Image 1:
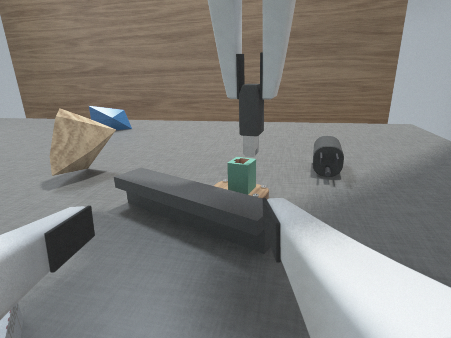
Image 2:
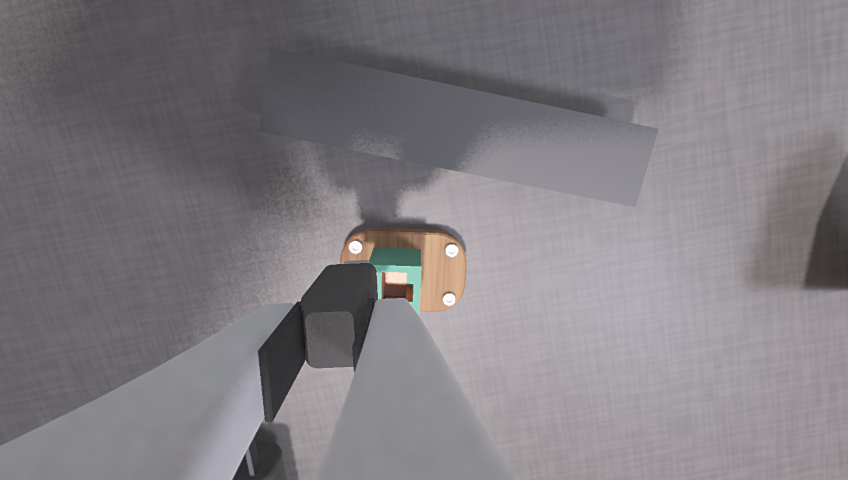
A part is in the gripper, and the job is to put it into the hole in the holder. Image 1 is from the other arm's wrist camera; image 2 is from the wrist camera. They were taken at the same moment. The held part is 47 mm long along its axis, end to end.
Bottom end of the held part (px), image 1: (251, 154)
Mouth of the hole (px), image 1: (242, 160)
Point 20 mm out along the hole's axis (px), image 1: (242, 133)
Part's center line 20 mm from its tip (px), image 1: (251, 125)
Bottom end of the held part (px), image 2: (358, 280)
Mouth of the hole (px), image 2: (393, 292)
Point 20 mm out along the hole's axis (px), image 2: (390, 316)
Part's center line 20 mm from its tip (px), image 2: (349, 300)
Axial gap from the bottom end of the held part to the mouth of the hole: 7.5 mm
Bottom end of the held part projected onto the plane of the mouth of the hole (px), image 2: (361, 272)
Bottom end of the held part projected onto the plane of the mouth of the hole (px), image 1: (251, 164)
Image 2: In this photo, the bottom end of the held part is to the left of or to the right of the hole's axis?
Left
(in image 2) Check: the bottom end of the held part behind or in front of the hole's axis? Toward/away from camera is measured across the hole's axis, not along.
In front
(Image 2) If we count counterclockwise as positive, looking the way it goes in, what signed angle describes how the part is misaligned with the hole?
5°
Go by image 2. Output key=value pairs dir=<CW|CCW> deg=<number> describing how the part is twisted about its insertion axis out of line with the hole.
dir=CCW deg=5
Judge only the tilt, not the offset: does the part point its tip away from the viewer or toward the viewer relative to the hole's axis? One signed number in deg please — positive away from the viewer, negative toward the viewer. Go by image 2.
3
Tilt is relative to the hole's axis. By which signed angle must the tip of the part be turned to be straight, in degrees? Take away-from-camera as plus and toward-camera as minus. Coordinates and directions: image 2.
-3°
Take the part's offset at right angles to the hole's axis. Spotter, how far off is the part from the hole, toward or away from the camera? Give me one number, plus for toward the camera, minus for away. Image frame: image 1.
+9.0 mm
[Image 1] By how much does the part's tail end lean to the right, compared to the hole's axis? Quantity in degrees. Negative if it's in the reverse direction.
-1
